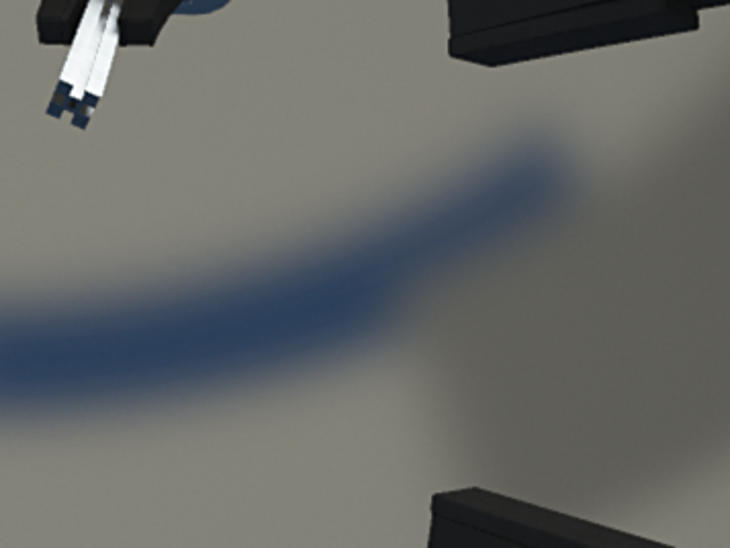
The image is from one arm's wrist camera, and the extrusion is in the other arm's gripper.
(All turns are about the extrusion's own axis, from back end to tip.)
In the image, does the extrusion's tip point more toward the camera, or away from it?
Toward
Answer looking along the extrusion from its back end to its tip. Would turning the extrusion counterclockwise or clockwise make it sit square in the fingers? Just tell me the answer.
Clockwise
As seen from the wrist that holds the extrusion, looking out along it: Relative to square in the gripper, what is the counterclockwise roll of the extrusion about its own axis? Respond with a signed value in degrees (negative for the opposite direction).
26
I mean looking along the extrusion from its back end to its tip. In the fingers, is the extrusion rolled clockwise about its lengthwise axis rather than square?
No
